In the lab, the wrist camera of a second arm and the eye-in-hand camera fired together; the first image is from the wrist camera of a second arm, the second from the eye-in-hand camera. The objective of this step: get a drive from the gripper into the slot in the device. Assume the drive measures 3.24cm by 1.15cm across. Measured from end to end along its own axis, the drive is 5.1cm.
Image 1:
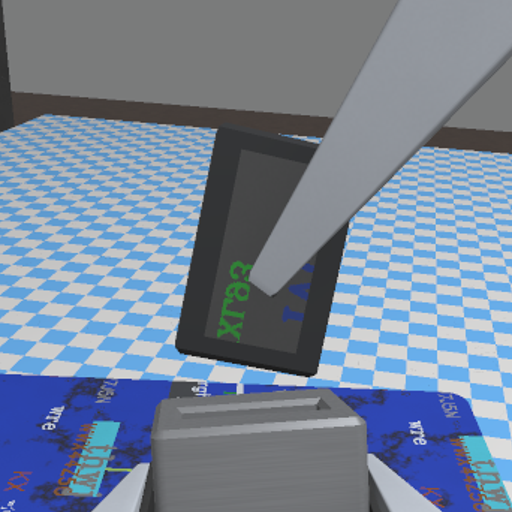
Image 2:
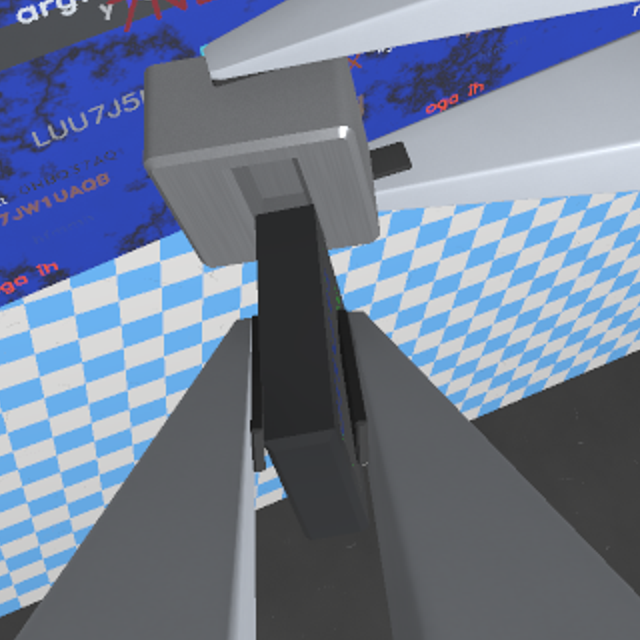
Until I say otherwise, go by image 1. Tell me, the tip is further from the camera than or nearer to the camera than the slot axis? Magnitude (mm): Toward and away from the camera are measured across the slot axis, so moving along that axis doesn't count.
nearer, 4.1 mm

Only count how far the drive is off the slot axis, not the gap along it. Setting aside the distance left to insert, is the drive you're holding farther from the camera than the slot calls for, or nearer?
Nearer

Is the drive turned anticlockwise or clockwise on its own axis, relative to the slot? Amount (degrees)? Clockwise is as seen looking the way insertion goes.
anticlockwise, 0.7 degrees

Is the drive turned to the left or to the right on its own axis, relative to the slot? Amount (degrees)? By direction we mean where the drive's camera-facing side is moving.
right, 0.7 degrees

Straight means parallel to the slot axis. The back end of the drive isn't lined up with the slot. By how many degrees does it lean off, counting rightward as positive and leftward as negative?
+14.4°

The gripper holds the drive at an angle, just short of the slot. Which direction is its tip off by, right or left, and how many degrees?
Left, 14.4 degrees

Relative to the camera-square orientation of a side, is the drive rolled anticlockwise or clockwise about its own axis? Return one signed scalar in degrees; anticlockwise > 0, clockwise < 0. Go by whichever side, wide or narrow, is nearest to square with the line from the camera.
6.7

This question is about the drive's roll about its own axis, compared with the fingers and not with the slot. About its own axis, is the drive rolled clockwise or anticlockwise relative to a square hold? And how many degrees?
anticlockwise, 10.4 degrees
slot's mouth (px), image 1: (251, 408)
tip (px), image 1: (243, 362)
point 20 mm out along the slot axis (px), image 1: (247, 324)
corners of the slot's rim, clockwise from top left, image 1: (181, 408), (316, 398), (325, 408), (181, 418)
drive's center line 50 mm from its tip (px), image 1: (288, 146)
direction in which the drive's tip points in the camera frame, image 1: [-0.20, 0.97, 0.10]
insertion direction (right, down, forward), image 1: [0.05, 0.99, 0.10]
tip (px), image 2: (301, 259)
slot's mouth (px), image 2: (277, 208)
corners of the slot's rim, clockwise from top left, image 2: (229, 172), (291, 162), (319, 240), (265, 248)
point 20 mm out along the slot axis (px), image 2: (283, 296)
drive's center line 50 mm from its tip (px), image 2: (319, 485)
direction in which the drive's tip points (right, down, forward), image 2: [-0.08, -0.67, 0.74]
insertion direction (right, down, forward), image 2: [-0.09, -0.83, 0.55]
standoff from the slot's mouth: 11.5 mm
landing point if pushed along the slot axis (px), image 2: (297, 209)
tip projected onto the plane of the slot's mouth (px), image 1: (246, 411)

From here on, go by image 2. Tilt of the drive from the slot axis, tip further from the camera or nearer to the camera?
further
